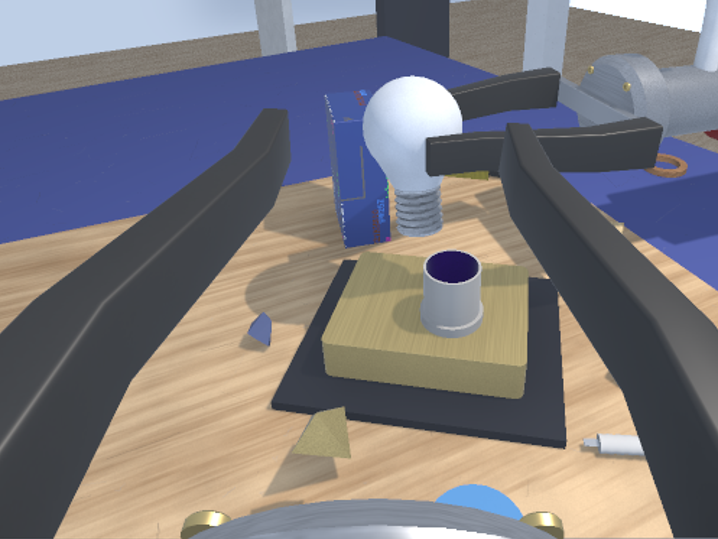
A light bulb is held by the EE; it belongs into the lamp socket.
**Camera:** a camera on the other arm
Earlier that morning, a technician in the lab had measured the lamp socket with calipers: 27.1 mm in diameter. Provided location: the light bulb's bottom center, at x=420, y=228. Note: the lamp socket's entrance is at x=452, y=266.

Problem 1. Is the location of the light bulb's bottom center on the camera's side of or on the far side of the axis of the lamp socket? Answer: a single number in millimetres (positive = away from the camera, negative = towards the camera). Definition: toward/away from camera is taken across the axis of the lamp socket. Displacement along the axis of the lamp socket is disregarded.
29
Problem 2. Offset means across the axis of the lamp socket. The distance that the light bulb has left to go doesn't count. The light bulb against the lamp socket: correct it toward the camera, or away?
toward the camera
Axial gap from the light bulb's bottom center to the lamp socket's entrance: 4 mm
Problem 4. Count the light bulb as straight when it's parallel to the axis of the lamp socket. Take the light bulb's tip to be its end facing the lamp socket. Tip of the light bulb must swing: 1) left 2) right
1
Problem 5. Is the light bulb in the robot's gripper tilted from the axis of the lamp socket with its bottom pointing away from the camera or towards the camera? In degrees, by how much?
10 degrees towards
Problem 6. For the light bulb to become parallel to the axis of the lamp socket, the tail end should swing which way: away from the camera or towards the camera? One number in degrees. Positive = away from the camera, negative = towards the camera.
-10
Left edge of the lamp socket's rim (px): x=425, y=266
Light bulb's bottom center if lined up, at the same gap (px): x=452, y=259
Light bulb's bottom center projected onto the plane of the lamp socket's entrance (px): x=420, y=234
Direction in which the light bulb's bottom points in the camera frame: [0.06, 0.95, 0.30]
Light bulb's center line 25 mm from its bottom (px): x=417, y=185
